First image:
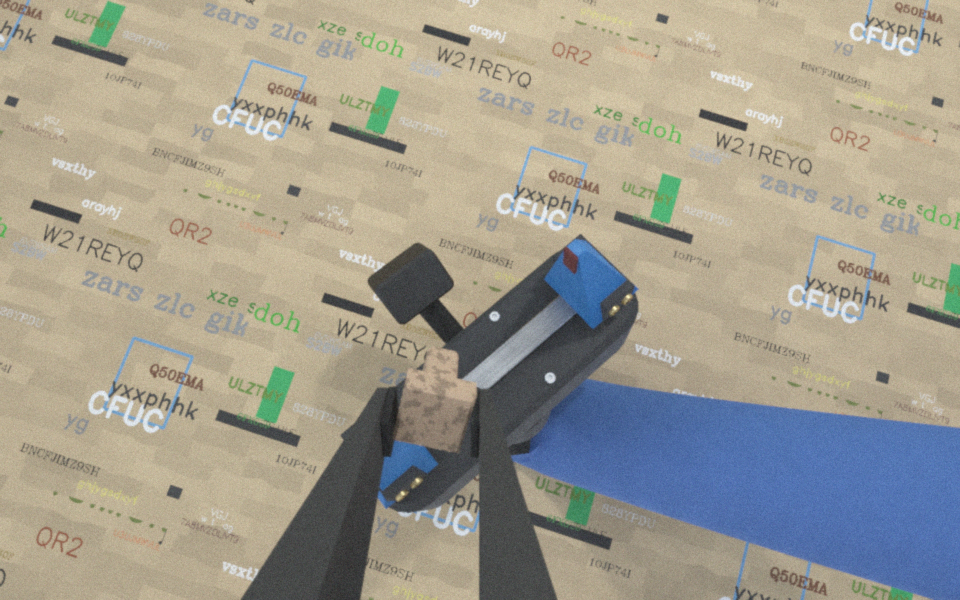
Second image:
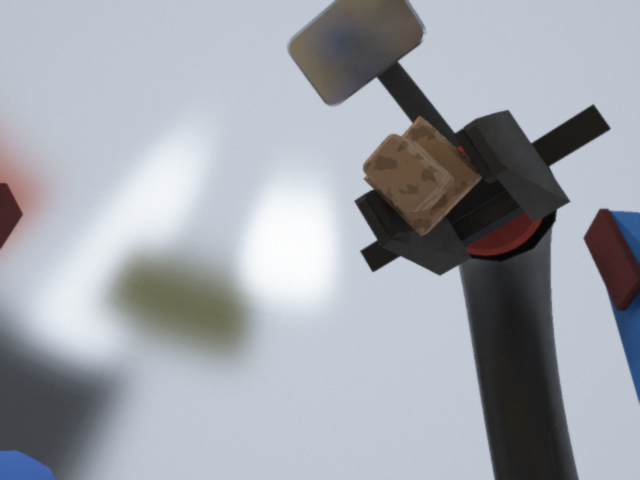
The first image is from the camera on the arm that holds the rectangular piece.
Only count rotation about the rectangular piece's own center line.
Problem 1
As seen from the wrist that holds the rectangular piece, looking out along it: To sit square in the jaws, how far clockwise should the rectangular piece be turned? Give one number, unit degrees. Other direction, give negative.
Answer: -14
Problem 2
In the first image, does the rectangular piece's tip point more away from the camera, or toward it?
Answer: away
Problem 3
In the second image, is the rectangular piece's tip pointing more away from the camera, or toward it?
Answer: toward
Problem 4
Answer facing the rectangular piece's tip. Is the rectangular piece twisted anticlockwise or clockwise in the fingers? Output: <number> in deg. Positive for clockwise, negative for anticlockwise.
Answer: -14
